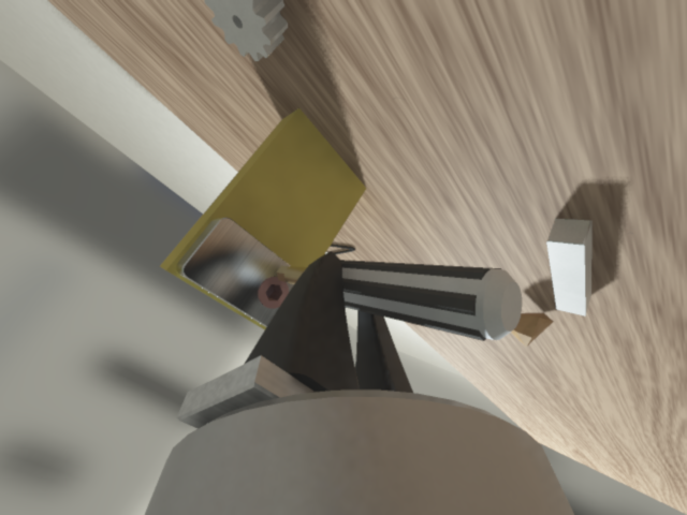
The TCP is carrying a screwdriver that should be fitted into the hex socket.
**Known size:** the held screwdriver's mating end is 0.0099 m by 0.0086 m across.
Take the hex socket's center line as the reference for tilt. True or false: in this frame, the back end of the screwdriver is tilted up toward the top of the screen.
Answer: True
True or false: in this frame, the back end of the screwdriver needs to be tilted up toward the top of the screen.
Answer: False
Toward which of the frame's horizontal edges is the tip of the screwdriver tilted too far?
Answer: Toward the bottom edge
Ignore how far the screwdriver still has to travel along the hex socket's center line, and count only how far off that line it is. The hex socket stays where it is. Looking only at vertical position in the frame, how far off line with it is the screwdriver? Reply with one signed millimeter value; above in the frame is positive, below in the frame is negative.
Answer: +12 mm
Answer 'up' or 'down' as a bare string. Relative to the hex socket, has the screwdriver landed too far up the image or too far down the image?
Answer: up
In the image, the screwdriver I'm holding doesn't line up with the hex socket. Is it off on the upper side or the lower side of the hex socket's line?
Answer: upper
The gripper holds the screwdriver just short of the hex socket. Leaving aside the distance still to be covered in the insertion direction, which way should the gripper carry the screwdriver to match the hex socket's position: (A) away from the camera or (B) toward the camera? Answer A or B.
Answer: B
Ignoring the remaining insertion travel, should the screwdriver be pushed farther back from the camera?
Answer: No.
